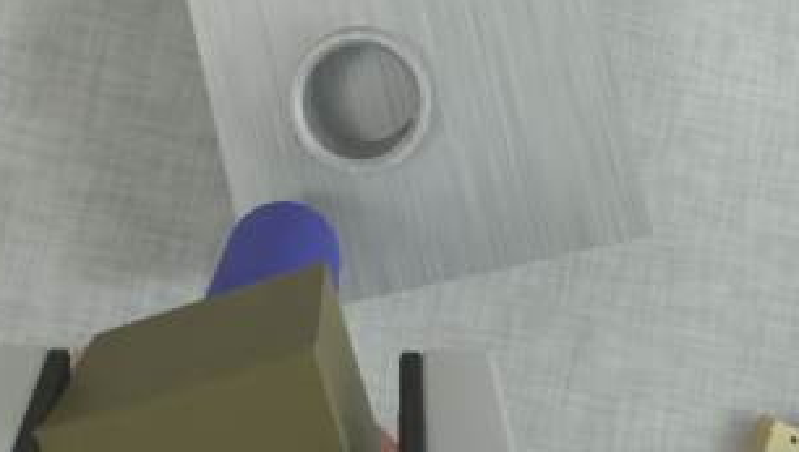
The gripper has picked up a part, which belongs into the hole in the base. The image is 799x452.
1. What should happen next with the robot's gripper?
Swing the part's back end 4° to the left, pivoting on its tip. Shift the part 12 mm to the right and 25 mm toward the top of the picture. Then push it straight in.
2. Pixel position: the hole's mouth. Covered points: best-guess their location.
(357, 103)
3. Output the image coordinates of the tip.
(282, 259)
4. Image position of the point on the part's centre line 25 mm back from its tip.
(272, 303)
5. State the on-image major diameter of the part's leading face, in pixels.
118
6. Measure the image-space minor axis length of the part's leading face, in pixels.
115
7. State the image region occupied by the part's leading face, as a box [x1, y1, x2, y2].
[224, 201, 340, 318]
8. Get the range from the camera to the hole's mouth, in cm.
23.9 cm
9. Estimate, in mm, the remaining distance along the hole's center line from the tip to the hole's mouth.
Unclear when looking along the axis: roughly 0 to 18 mm. A look from the side would settle it.
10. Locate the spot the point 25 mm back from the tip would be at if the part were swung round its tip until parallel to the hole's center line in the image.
(259, 304)
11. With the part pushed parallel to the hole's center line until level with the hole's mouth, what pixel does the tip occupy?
(288, 248)
